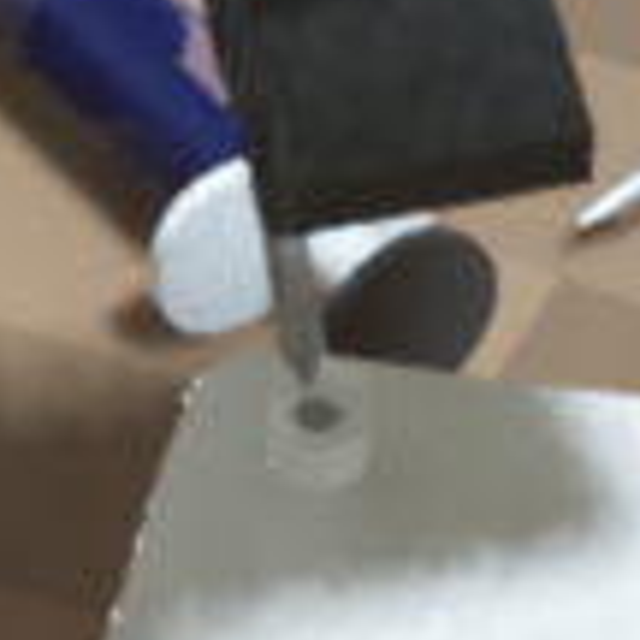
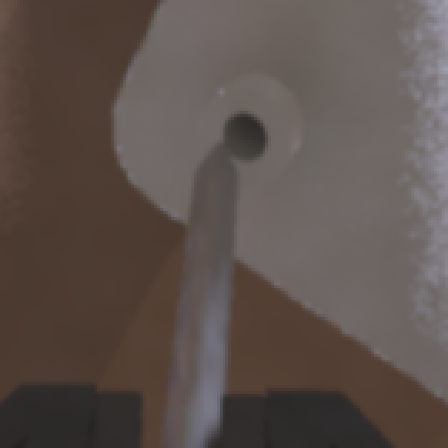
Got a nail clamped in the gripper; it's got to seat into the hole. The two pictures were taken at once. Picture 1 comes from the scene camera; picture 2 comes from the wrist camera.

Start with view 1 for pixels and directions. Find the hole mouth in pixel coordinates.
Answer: (317, 414)
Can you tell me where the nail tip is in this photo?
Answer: (308, 386)
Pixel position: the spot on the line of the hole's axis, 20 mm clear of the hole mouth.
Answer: (320, 194)
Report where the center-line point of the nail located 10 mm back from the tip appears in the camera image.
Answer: (295, 308)
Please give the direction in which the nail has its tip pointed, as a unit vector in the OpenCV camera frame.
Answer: [0.11, 0.57, 0.81]
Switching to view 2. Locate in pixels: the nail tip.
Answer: (219, 144)
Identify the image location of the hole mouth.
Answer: (244, 137)
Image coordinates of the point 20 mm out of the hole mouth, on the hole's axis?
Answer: (155, 241)
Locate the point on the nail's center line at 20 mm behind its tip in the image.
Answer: (203, 312)
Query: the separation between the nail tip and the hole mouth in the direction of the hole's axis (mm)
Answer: 1
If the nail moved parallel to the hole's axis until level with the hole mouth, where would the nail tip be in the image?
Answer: (224, 138)
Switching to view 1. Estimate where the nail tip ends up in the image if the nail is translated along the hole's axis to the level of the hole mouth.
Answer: (308, 400)
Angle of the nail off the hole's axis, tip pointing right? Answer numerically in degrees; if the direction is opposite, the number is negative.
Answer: 5
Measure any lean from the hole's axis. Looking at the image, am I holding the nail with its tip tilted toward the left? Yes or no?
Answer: No
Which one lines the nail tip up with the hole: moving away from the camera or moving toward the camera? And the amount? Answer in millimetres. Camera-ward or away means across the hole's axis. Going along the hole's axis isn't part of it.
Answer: 1 mm toward
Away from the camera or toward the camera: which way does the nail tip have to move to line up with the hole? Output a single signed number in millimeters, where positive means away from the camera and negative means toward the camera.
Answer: -1
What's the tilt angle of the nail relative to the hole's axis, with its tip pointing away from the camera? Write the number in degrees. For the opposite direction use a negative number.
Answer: 16
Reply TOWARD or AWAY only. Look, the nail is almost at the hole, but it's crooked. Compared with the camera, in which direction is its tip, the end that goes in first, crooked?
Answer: AWAY
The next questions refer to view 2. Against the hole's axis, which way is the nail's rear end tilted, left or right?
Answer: right
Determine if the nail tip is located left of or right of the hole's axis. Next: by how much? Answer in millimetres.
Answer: 2 mm left
